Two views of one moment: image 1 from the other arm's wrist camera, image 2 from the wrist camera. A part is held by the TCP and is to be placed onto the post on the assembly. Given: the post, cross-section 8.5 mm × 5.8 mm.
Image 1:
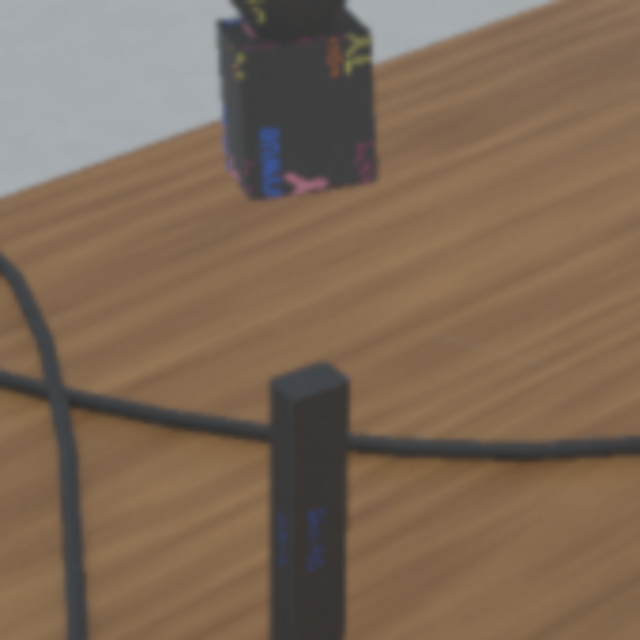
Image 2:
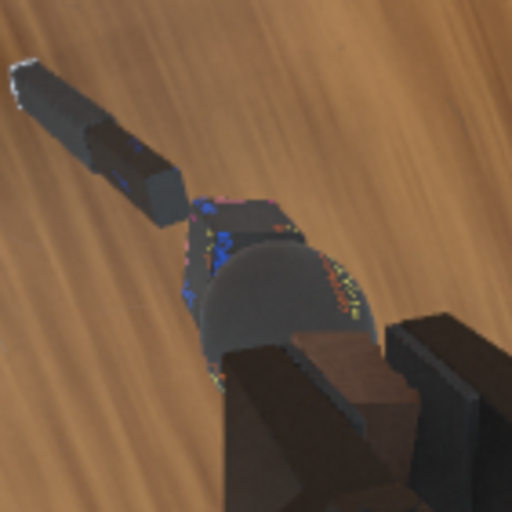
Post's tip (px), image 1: (309, 379)
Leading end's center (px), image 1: (301, 174)
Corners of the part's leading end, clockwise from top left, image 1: (224, 166), (350, 147), (380, 183), (249, 203)
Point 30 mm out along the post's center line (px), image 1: (311, 147)
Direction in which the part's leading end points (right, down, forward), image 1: [0.07, 0.93, 0.37]
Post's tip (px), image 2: (168, 198)
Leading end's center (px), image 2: (228, 251)
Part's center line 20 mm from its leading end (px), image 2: (260, 295)
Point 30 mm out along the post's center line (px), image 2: (226, 245)
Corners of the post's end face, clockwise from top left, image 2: (144, 178), (179, 166), (193, 217), (158, 229)
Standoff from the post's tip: 27.4 mm
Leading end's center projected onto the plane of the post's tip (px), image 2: (176, 207)
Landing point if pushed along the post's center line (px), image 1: (299, 387)
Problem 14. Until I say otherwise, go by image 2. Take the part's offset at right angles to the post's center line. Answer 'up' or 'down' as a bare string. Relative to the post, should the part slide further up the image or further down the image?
up
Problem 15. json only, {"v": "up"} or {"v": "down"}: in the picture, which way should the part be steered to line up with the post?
{"v": "up"}
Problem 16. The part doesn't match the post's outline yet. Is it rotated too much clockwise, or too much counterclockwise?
It's rotated too much clockwise.
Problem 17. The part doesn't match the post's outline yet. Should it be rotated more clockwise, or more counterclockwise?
It should be rotated more counterclockwise.
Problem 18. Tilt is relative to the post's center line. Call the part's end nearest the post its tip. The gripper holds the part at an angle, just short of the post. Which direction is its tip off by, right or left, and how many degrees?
Right, 5.6 degrees
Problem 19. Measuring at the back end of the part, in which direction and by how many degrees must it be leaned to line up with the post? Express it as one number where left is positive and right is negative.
-5.6°
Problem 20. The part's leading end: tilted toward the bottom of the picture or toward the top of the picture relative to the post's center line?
Up
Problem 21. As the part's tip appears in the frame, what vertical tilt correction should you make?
Tip tilted down
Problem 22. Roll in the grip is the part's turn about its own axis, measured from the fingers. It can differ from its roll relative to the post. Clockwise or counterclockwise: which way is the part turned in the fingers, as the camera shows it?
clockwise
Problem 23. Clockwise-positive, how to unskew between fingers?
-8.1°
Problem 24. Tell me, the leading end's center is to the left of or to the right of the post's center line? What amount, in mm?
Right, 1.2 mm
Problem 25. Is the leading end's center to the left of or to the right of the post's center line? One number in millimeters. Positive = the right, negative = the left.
1.2
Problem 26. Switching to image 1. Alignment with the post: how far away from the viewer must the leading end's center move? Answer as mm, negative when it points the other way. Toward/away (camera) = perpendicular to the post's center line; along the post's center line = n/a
1.6
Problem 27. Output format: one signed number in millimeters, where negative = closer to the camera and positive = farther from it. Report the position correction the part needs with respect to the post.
1.6
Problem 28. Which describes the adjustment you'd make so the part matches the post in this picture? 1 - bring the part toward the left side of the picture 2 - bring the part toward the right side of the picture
2
